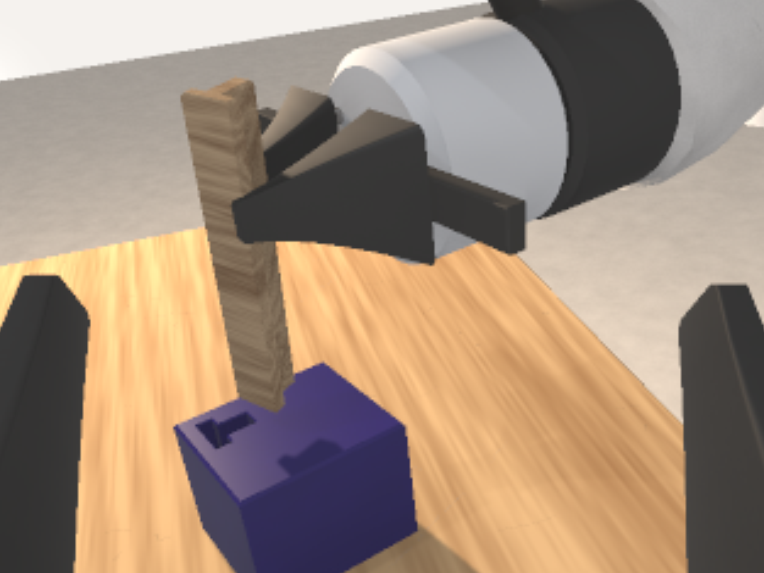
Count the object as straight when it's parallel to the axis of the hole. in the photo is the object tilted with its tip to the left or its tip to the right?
left
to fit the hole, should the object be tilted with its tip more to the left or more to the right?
right
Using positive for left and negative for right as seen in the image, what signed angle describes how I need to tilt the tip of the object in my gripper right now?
-2°
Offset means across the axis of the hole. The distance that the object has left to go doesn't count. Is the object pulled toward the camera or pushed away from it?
pulled
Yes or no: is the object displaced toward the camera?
Yes
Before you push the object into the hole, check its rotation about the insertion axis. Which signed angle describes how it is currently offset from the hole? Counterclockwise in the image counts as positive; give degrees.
+23°
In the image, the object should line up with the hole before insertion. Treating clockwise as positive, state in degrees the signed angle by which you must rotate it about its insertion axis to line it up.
+23°
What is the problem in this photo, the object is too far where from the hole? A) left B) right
B
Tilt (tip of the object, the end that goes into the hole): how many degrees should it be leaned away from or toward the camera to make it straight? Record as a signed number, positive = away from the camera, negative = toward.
-7°
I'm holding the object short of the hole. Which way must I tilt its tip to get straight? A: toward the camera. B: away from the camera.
A
